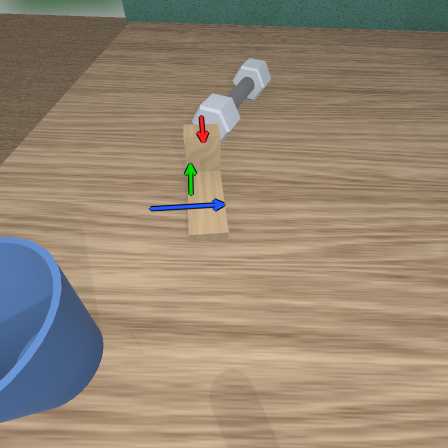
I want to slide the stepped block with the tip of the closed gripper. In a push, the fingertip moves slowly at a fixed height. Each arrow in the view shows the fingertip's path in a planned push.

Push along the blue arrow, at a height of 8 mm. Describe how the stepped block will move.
It slides, and turns counterclockwise by about 40° (seen from above).

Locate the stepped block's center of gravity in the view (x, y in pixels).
[204, 173]
